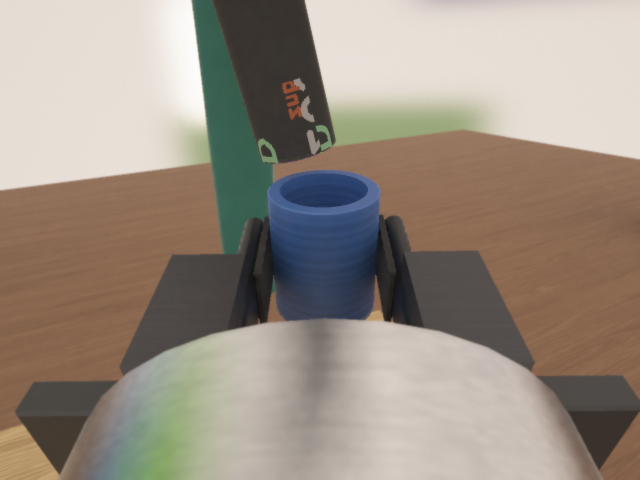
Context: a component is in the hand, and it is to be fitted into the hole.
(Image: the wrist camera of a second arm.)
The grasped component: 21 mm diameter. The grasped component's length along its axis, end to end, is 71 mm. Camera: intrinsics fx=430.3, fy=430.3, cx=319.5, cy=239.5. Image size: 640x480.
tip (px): (298, 150)
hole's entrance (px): (323, 188)
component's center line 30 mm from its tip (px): (267, 31)
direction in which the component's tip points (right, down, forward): [0.23, 0.86, 0.45]
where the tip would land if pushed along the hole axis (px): (299, 166)
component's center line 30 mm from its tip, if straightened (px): (293, 27)

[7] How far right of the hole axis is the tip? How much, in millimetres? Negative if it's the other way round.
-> -6.2

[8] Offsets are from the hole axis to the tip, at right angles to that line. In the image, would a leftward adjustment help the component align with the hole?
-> No

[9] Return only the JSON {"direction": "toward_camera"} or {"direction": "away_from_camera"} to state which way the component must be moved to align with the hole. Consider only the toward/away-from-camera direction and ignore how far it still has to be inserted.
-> {"direction": "toward_camera"}

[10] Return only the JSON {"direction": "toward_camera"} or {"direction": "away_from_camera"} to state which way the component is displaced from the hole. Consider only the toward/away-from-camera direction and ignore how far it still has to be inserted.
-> {"direction": "away_from_camera"}

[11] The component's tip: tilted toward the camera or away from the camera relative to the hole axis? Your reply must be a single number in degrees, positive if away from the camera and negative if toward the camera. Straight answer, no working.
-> -2.1

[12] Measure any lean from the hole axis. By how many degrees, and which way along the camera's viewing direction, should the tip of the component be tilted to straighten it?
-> 2.1° away from the camera
